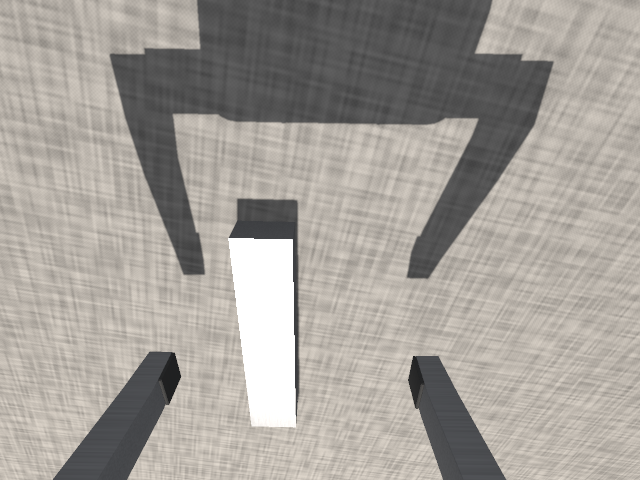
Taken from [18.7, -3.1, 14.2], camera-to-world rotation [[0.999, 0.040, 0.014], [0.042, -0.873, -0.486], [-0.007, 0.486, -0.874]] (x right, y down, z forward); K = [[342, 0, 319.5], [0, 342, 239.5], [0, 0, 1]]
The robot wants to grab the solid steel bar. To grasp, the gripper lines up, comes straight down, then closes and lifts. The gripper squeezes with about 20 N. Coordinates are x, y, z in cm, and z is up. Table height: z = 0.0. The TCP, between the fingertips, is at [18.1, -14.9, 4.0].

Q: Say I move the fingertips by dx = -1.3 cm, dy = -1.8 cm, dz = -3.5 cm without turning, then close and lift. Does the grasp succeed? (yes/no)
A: yes

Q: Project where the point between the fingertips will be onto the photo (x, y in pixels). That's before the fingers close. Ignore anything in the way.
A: [275, 336]

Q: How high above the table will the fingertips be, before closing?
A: 0.6 cm

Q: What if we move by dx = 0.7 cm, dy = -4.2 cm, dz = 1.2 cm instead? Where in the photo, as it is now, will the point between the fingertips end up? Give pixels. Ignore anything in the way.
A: [307, 450]

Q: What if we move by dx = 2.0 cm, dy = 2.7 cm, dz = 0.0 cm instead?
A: [347, 320]
